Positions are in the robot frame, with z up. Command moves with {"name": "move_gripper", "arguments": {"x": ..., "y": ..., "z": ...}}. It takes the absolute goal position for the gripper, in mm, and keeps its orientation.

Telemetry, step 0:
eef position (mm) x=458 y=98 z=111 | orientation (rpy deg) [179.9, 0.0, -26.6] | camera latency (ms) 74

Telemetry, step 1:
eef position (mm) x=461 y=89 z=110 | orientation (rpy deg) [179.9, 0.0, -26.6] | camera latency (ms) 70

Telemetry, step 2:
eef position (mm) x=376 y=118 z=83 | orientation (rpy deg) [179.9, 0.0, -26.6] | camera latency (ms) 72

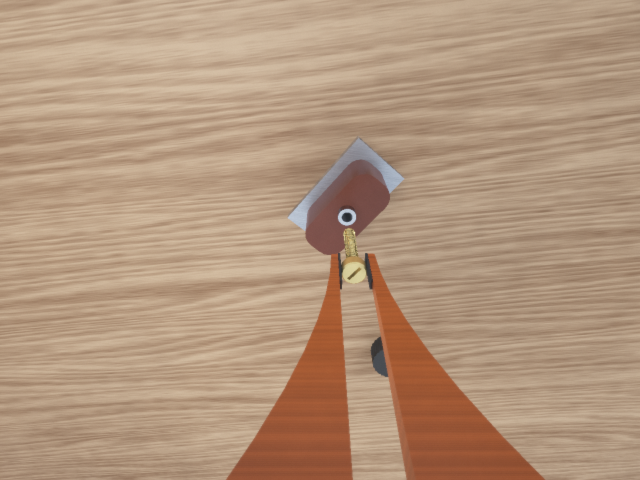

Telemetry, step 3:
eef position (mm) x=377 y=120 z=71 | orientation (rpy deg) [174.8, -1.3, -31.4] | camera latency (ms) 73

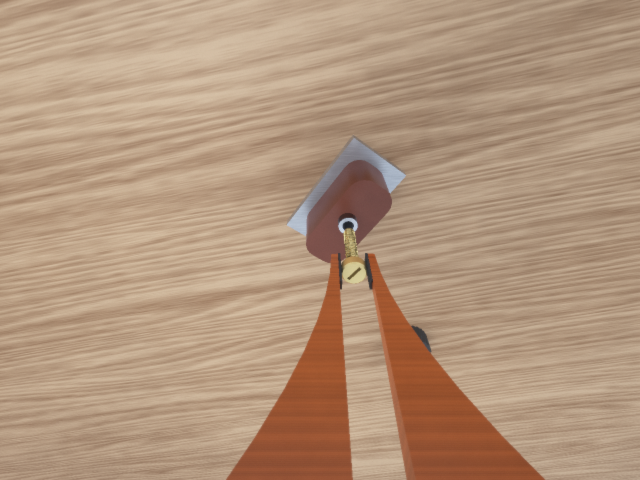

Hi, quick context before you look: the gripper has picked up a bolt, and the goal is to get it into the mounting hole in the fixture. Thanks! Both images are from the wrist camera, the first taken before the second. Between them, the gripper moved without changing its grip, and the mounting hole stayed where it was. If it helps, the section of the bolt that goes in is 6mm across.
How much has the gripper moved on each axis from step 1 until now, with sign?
x=-84 y=31 z=-39
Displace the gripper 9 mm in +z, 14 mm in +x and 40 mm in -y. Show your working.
Now at x=377 y=120 z=71
Move by x=14 y=-40 z=9
x: 377 + 14 = 391
y: 120 - 40 = 80
z: 71 + 9 = 80
Answer: {"name": "move_gripper", "arguments": {"x": 391, "y": 80, "z": 80}}
